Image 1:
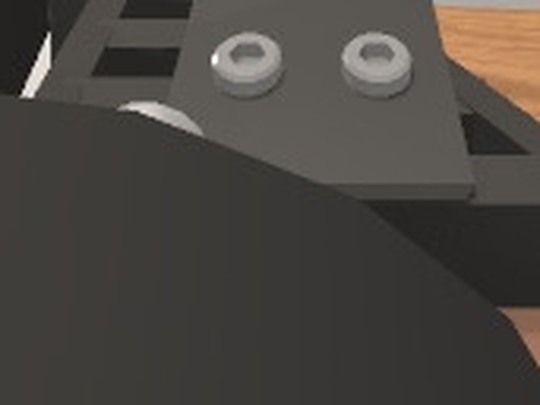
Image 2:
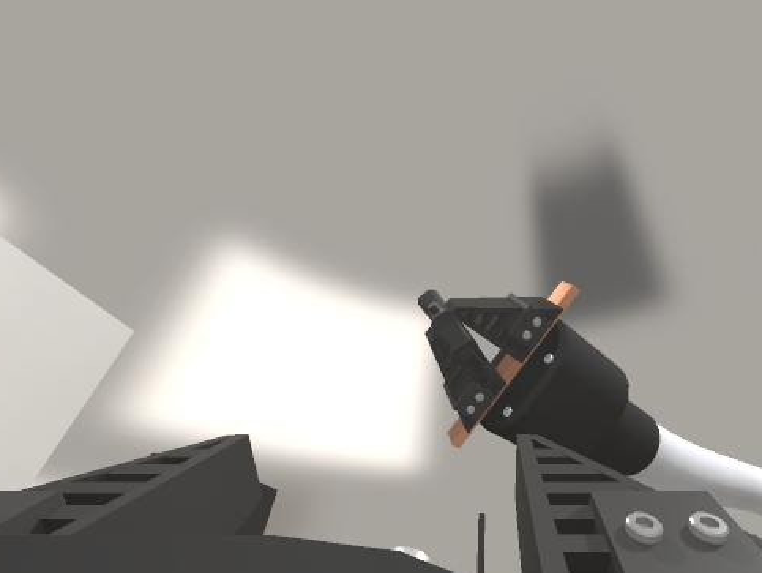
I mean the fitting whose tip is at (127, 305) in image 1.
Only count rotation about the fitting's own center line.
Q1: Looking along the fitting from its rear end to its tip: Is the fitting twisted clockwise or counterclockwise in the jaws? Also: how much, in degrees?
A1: Counterclockwise, 18°

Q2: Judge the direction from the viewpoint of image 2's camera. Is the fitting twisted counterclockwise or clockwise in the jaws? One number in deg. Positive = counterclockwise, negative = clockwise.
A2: -18

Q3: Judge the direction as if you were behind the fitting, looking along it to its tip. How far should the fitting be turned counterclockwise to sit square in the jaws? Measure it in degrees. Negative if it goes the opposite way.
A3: -18
